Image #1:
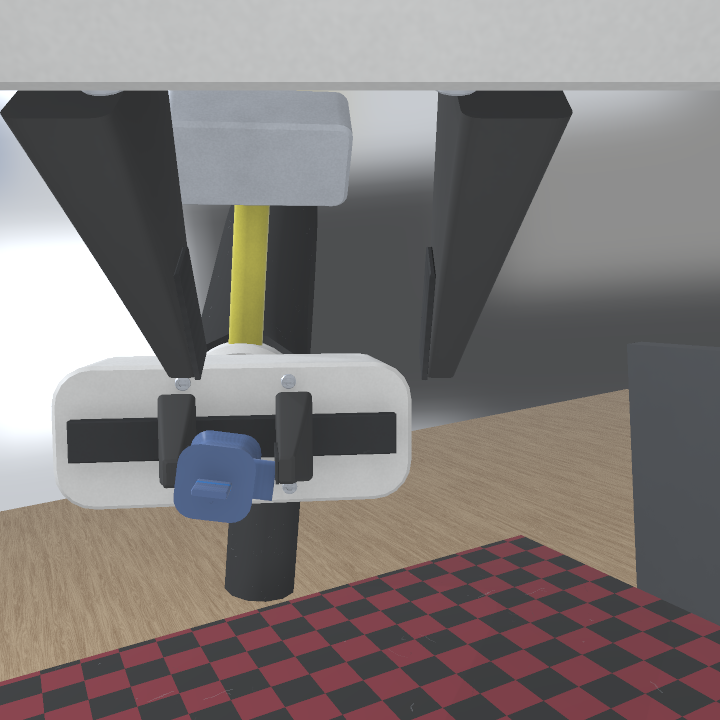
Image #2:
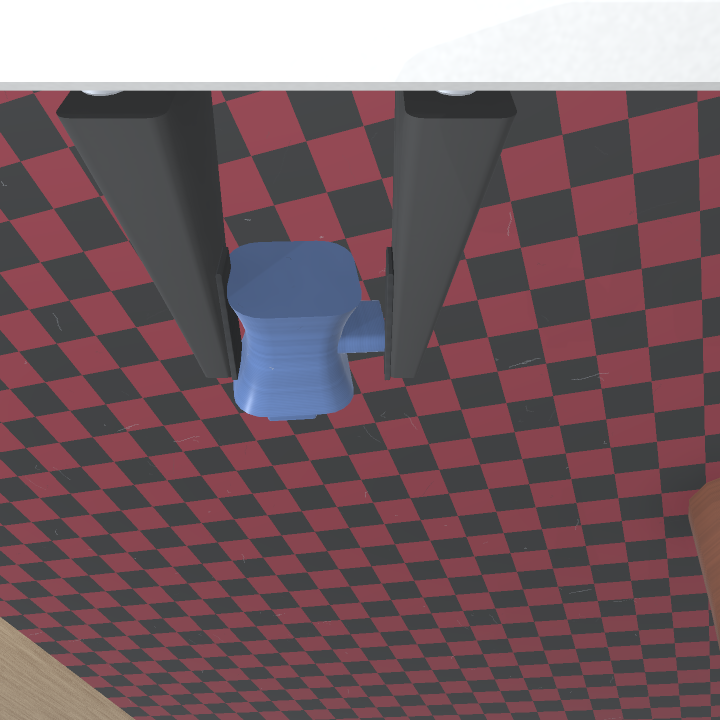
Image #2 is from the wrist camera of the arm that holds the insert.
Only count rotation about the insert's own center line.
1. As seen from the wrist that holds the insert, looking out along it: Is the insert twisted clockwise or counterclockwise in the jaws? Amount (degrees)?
counterclockwise, 8°
